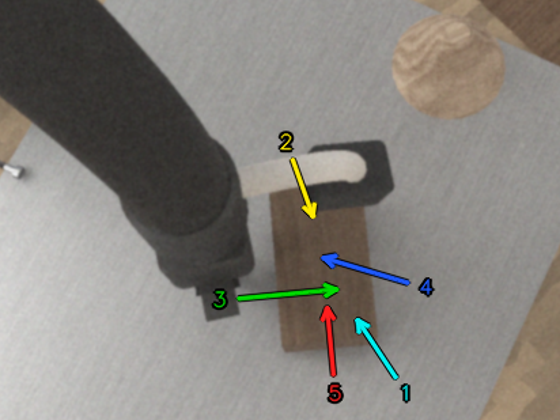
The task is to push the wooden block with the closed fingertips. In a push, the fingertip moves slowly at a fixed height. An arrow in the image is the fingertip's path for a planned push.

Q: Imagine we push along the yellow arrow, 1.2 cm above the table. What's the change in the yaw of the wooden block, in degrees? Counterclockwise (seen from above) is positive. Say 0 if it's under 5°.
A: 0
